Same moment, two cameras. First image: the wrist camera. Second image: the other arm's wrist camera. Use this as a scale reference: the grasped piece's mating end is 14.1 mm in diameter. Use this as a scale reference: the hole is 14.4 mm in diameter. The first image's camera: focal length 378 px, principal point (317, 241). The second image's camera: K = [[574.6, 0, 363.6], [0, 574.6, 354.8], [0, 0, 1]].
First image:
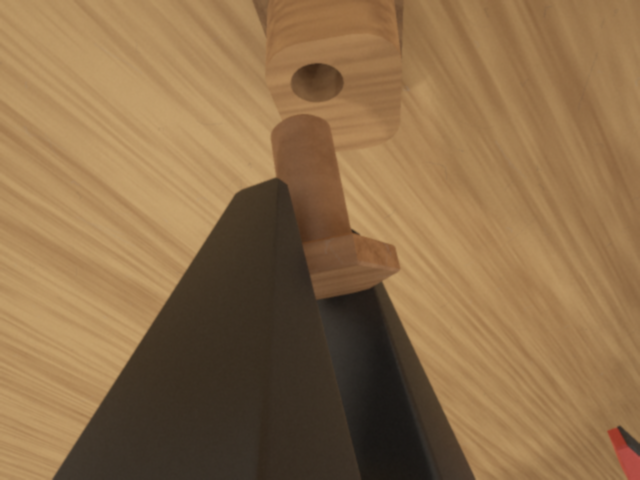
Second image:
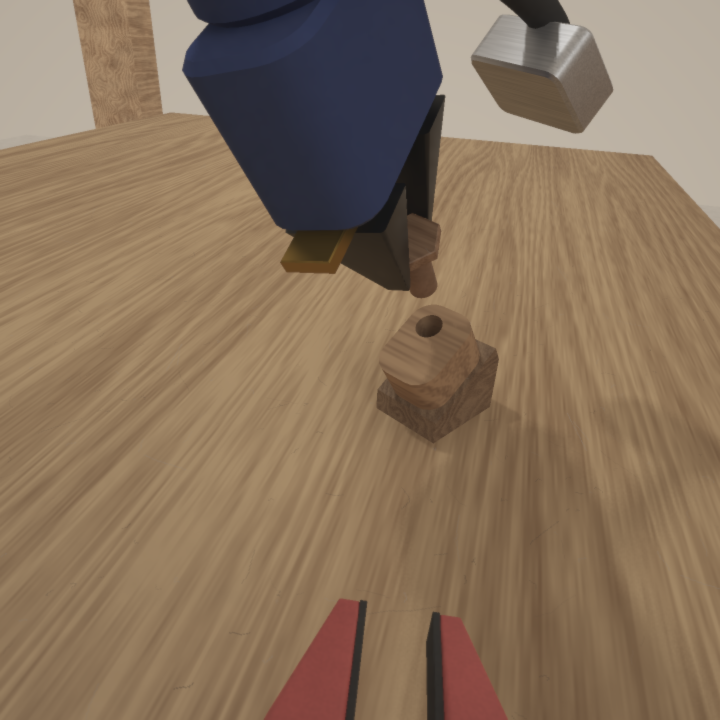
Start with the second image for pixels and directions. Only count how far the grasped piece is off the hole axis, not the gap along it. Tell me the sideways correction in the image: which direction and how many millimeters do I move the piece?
Left, 4.7 mm
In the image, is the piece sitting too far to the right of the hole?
Yes
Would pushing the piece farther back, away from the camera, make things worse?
Yes
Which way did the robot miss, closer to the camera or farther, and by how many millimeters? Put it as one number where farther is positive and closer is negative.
+6.9 mm
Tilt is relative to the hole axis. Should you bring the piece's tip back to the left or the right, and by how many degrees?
The right, 2°
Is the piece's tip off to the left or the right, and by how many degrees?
The left, 2°
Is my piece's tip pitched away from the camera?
Yes.
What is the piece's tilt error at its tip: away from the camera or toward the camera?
The tip is off by 8° away from the camera.
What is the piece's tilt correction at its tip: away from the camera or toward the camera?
The tip needs 8° toward the camera.
